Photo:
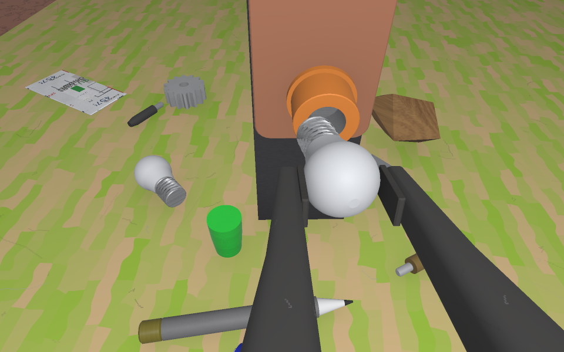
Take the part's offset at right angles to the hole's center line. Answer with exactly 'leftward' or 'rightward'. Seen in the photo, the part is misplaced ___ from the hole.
leftward
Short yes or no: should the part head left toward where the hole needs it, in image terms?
No
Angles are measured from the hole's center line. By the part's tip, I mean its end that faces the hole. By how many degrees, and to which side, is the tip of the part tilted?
11° to the left
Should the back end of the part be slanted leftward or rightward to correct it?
It should be slanted leftward.
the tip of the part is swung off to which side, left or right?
left
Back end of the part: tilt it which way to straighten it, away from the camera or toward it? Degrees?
Away from the camera, 6°
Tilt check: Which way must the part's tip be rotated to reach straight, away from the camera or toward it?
The tip must be rotated 6° toward the camera.
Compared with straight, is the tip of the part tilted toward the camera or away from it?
The tip is tilted 6° away from the camera.
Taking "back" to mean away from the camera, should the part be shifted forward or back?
forward
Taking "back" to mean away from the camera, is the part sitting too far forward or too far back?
too far back
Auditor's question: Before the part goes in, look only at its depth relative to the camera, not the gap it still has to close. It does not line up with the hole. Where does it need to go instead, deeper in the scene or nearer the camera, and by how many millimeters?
Nearer the camera, 1.1 mm
